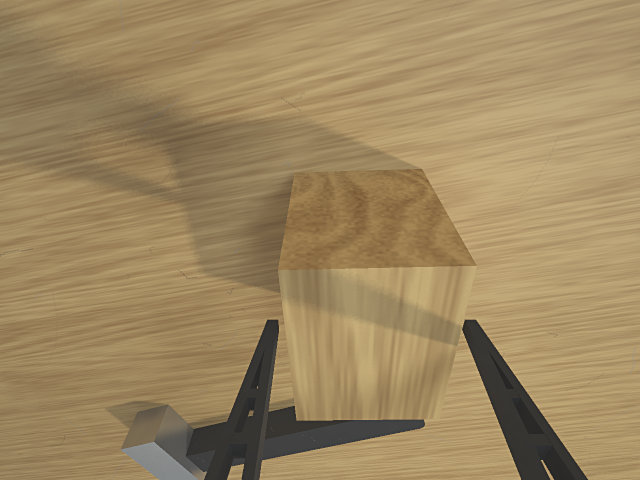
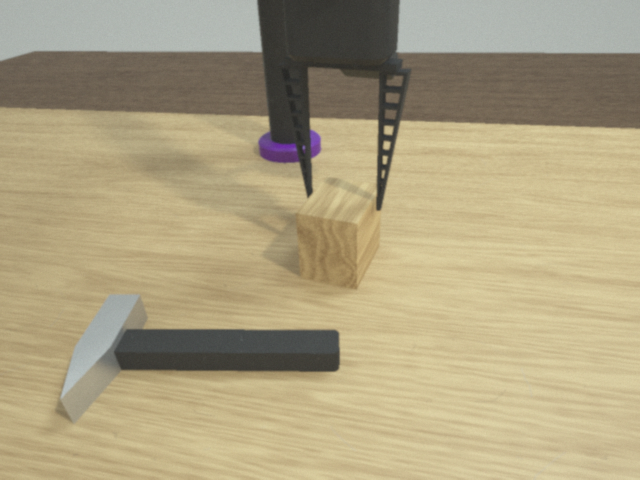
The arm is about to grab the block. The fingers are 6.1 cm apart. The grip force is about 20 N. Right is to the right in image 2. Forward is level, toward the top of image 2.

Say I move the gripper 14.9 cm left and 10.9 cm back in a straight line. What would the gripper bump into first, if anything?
The block
